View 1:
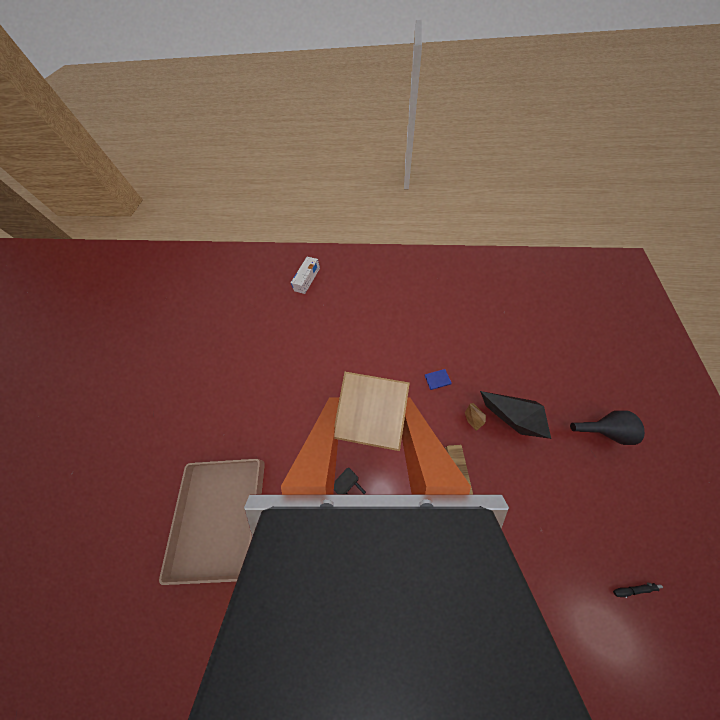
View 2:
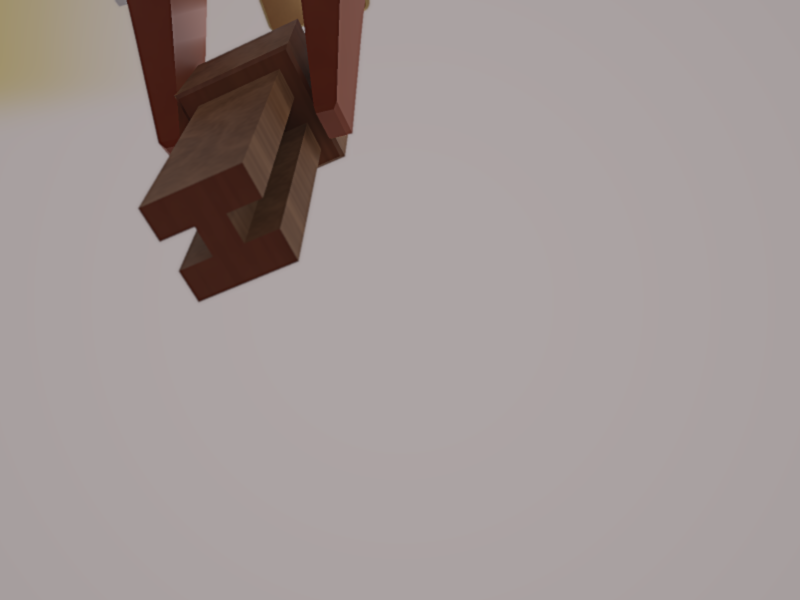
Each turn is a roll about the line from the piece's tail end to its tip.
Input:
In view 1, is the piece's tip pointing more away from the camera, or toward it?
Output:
away

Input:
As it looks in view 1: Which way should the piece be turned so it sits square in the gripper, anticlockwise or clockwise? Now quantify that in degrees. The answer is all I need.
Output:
anticlockwise, 10°
